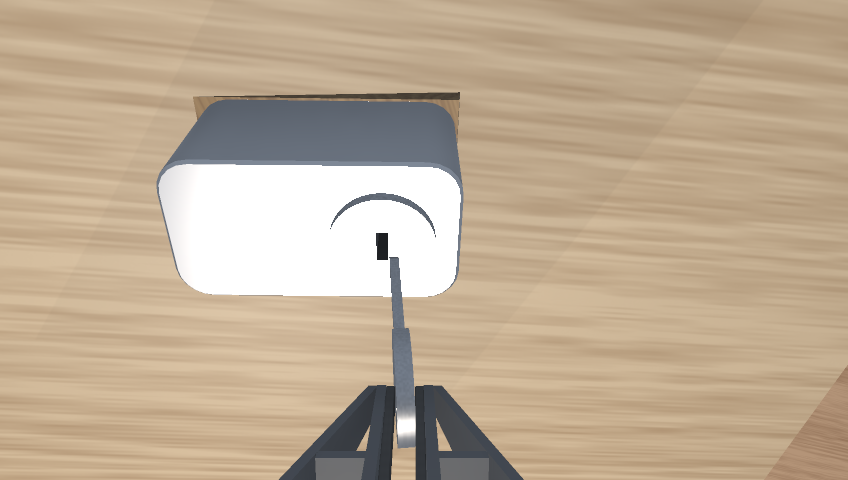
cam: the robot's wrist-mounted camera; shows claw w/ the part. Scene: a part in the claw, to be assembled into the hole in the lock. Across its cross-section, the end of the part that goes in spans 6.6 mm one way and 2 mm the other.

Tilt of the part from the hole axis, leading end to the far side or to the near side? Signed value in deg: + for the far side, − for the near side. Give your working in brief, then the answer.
If it were straight, the part would be seen about 36° from end-on
It's seen about 43° from end-on
Its rear end leans 43 - 36 = 7° to the far side, so its leading end points to the near side
Final answer: -7
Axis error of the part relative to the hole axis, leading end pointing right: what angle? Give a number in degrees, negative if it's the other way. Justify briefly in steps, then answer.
Leading end at (393, 260)
30 mm back along its center line: (402, 373)
If it were straight, that would be at (389, 359)
The difference has a component of 14.0 px right
At about 5.6 px/mm, that's 14.0 / 5.6 = 2.5 mm
Its rear end leans asin(2.5 / 30) = 5° that way, so its leading end points left
Final answer: -5
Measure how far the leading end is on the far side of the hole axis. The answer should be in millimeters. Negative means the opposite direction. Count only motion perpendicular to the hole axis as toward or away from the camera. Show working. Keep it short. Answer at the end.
Leading end at (393, 260), hole at (382, 246)
Gap along the axis ≈ 1.3 mm
Pushed straight in, it lands at (394, 256)
Its miss has a component of 9.5 px to the far side
Scale that way ≈ 3.77 px/mm
Offset = 9.5 / 3.77 = 2.5 mm
Final answer: 2.5
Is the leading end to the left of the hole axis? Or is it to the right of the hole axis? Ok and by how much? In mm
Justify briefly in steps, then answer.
Leading end at (393, 260), hole at (382, 246)
Gap along the axis ≈ 1.3 mm
Pushed straight in, it lands at (394, 256)
Its miss has a component of 12.4 px right
Scale that way ≈ 4.61 px/mm
Offset = 12.4 / 4.61 = 2.7 mm
Final answer: right, 2.7 mm
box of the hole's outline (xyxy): [375, 232, 388, 260]
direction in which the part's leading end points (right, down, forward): [-0.07, -0.66, 0.75]
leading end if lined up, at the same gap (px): (381, 249)
